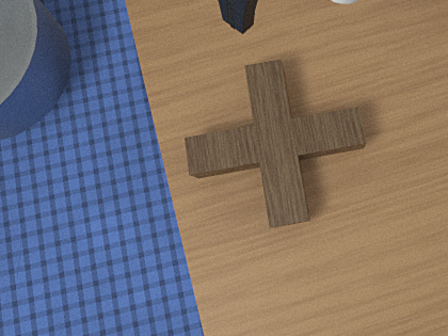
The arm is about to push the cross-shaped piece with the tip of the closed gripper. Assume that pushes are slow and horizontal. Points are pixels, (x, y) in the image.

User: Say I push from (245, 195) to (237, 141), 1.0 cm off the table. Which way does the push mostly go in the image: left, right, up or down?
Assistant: up

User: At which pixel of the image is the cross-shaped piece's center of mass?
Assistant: (277, 143)

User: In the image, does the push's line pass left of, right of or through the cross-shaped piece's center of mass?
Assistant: Left of it

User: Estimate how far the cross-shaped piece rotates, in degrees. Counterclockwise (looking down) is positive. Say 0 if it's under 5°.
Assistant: -24
